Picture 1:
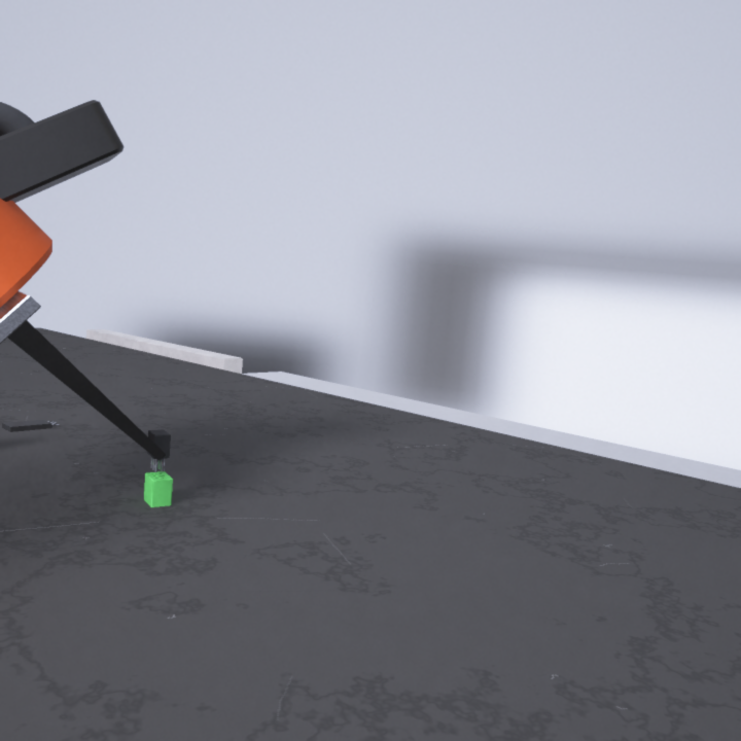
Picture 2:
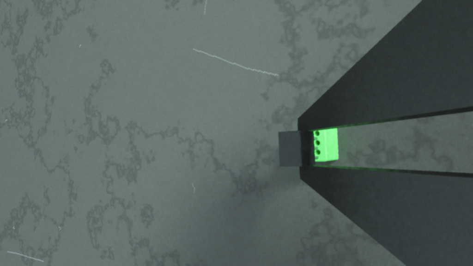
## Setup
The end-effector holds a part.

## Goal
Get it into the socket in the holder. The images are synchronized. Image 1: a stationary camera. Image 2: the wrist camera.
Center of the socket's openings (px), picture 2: (312, 143)
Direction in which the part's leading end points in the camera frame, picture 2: [0.54, 0.03, 0.84]
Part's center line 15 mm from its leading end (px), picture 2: (295, 148)

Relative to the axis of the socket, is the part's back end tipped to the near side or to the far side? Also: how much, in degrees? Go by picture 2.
0 degrees
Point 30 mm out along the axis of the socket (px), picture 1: (162, 417)
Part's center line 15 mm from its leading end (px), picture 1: (159, 440)
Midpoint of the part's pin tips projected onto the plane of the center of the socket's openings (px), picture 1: (156, 474)
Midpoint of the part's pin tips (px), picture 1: (157, 469)
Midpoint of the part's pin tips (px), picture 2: (311, 148)
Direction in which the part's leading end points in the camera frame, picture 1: [-0.10, 0.99, 0.11]
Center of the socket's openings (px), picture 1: (159, 475)
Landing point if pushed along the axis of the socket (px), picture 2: (314, 148)
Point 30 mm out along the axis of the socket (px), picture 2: (277, 143)

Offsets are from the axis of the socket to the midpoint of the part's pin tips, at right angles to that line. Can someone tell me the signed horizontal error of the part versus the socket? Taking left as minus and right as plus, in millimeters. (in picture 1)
-1.1 mm

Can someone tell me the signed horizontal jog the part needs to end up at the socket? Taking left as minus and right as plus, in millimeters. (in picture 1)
+1.1 mm
